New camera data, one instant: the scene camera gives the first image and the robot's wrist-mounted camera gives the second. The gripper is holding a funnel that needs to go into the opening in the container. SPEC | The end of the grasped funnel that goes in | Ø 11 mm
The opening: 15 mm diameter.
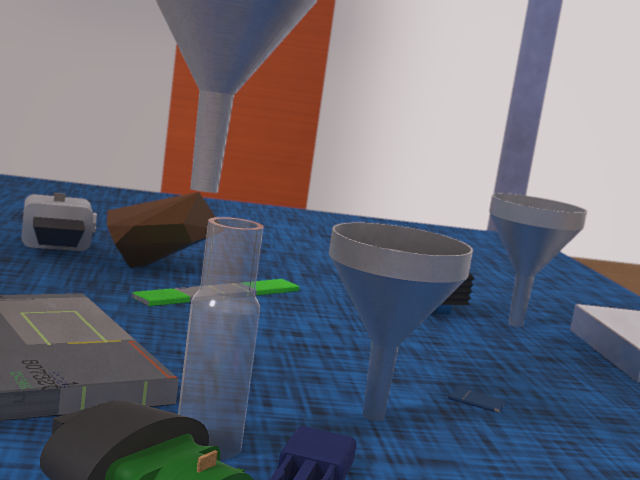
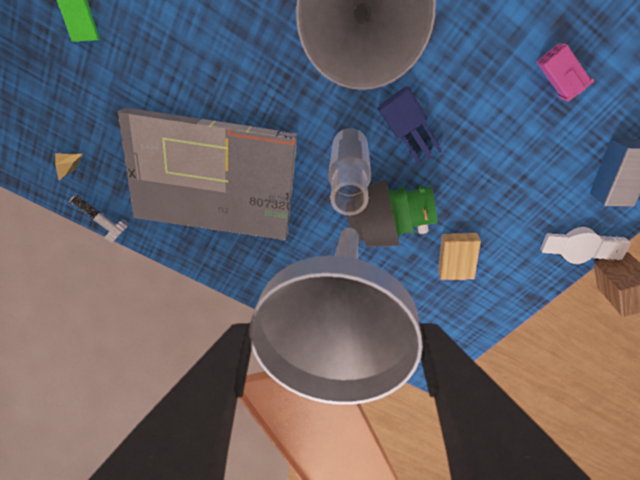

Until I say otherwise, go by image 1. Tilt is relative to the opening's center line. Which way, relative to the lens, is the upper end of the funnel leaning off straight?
Away from the lens
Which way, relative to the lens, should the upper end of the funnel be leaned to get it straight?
Toward the lens
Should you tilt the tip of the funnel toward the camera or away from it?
away
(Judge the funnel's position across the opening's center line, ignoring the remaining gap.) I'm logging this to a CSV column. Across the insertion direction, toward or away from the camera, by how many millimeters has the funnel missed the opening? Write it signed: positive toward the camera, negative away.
9
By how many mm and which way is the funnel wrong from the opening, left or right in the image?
12 mm left
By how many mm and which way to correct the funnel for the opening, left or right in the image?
12 mm right
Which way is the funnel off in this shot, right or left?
It's off to the left.
